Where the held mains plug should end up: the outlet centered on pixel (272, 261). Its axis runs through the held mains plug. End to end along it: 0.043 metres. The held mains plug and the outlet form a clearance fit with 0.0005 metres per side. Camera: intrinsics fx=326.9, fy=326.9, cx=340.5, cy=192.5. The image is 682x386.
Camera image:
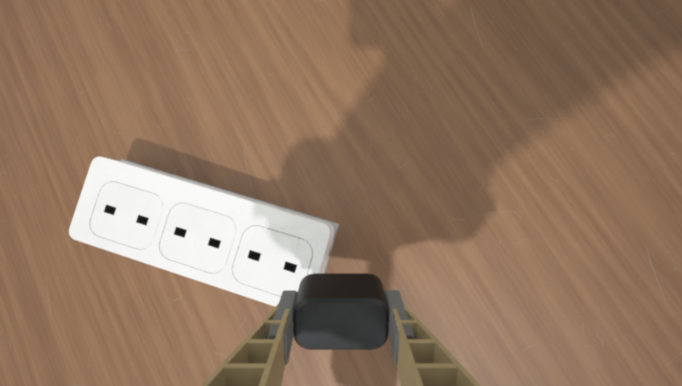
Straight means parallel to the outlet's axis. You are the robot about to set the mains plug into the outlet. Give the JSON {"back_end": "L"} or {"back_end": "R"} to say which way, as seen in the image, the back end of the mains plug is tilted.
{"back_end": "R"}
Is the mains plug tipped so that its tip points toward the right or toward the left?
Its tip points toward the left.
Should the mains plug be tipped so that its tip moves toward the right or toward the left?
Its tip should move toward the right.
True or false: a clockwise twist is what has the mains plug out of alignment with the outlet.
False
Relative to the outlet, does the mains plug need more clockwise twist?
Yes.
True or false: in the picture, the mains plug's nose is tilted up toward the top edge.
True
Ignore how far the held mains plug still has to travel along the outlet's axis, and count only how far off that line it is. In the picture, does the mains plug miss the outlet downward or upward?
It misses downward in the picture.
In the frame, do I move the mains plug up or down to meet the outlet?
up
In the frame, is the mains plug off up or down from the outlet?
down
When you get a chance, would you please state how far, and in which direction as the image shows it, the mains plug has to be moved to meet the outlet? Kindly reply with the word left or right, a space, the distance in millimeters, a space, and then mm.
left 40 mm
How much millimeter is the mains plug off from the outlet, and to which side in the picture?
40 mm to the right
